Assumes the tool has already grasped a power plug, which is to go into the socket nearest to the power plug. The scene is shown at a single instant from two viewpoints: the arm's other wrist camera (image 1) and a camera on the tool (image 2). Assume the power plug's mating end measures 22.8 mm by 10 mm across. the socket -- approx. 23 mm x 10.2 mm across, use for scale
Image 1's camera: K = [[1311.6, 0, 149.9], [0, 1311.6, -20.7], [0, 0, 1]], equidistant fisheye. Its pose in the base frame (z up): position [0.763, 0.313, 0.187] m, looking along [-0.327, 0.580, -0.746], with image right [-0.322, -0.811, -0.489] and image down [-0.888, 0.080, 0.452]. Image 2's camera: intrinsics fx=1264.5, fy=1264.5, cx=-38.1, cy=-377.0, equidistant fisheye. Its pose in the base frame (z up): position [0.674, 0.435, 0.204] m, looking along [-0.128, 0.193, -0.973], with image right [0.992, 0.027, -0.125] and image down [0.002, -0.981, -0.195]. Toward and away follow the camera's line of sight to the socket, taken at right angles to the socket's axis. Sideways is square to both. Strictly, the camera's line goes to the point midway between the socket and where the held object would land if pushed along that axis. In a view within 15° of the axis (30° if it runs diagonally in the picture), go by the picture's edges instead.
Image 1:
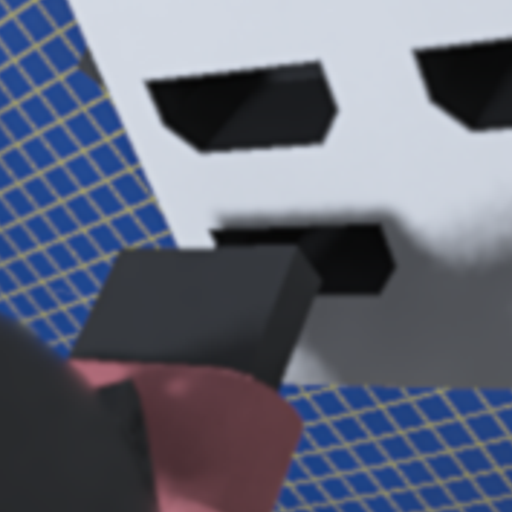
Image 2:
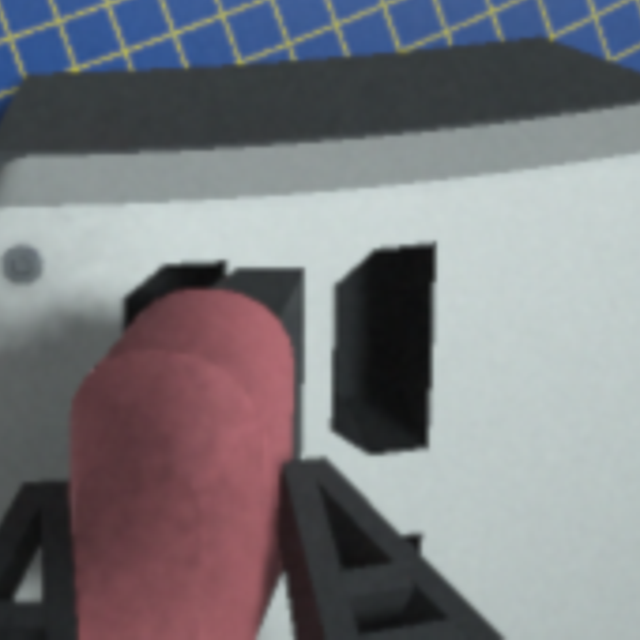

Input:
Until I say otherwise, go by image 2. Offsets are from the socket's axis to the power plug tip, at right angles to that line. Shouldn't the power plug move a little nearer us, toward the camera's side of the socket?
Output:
No
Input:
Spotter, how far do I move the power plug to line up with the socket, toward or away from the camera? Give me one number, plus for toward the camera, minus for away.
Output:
-2 mm
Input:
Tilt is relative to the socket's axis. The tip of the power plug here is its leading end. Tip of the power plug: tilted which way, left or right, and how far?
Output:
16° to the right
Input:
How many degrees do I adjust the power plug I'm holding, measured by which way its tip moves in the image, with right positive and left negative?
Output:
-16°
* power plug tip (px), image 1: [226, 273]
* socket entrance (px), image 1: [304, 261]
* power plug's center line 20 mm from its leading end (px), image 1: [158, 432]
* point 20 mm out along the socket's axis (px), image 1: [225, 377]
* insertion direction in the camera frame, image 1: [0.49, -0.45, 0.75]
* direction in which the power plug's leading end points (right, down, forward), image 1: [0.37, -0.68, 0.63]
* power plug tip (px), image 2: [249, 381]
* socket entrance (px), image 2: [175, 370]
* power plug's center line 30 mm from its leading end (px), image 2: [160, 539]
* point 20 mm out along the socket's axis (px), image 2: [183, 457]
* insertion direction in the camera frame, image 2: [0.13, 0.20, 0.97]
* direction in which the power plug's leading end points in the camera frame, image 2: [0.40, 0.18, 0.90]
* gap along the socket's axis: 0.010 m
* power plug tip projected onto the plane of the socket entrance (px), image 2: [239, 342]
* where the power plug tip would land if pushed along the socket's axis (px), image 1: [267, 218]
